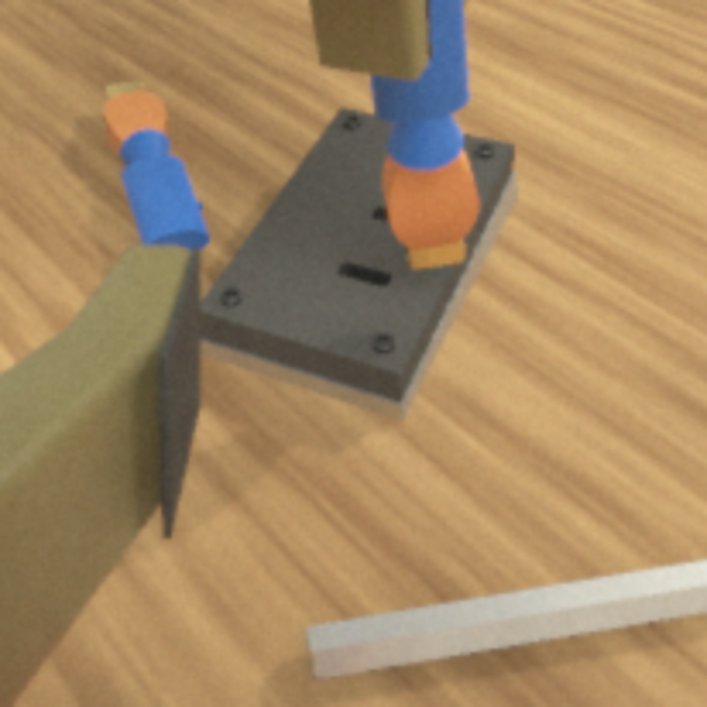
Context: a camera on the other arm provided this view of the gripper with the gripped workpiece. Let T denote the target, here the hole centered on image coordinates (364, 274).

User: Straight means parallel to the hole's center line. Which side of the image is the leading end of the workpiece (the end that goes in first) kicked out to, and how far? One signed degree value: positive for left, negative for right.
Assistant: -4°

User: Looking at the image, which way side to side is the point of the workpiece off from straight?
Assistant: Right

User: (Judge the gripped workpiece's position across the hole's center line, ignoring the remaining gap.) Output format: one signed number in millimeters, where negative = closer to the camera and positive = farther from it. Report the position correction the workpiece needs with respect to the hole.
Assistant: 7

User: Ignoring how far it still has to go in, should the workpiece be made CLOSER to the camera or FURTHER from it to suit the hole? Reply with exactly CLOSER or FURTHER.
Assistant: FURTHER

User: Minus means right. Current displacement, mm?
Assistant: -14 mm

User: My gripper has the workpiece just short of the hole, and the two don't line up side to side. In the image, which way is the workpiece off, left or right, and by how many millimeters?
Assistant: Right, 14 mm

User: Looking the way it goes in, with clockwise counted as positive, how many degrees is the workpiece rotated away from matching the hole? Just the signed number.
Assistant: -30

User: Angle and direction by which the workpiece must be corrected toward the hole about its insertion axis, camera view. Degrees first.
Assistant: 30° clockwise

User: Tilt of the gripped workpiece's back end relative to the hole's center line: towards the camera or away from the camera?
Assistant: Towards

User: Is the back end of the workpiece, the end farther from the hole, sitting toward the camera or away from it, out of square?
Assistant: Toward the camera
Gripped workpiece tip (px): x=435, y=258
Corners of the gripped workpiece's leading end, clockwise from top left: x=407, y=255, x=460, y=246, x=464, y=261, x=410, y=270
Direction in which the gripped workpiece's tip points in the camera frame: [0.17, 0.69, 0.70]
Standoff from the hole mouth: 11 mm
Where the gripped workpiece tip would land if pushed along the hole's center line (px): x=435, y=300
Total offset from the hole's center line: 16 mm
